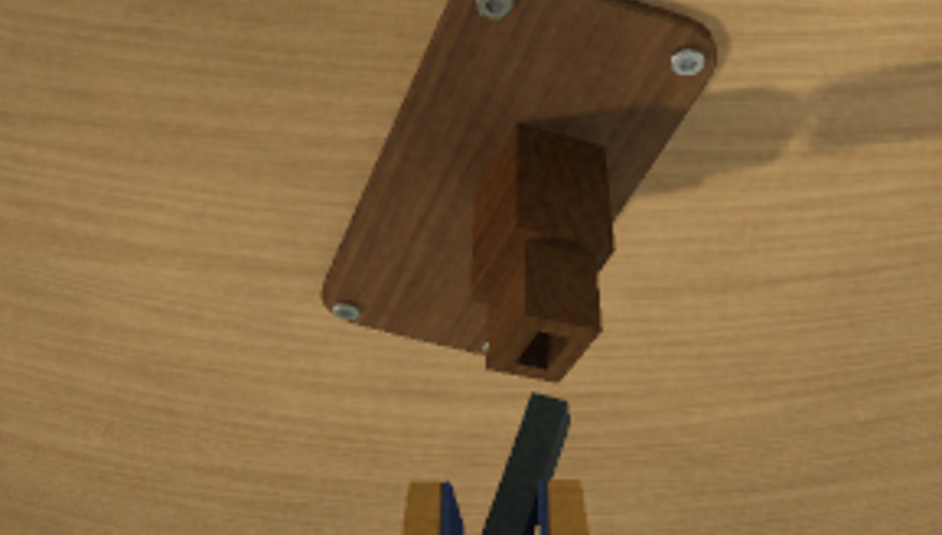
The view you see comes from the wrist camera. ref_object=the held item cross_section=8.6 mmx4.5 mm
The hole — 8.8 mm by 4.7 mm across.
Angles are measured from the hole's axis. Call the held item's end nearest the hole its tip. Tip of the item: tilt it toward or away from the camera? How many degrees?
Away, 11°
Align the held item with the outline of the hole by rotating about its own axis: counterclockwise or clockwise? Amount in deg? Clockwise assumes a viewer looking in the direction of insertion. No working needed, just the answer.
24° clockwise
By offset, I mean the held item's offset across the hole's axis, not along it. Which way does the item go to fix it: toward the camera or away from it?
Away from the camera, 1.7 mm.
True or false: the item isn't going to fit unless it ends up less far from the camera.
False
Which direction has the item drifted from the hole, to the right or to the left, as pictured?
It has drifted to the right.
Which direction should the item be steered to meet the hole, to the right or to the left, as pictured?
It should be steered to the left.
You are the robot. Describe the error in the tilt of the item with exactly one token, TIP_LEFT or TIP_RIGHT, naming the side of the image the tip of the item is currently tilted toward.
TIP_RIGHT
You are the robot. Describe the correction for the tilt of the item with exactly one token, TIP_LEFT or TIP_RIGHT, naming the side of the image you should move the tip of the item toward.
TIP_LEFT
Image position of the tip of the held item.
[551, 407]
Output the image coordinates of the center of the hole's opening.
[542, 351]
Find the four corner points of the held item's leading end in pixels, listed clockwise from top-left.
[531, 391], [567, 400], [570, 422], [536, 414]
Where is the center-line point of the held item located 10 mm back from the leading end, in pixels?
[528, 476]
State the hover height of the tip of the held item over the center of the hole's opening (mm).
10.1
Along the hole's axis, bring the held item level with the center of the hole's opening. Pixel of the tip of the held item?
[549, 344]
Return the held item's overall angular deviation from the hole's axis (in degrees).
21
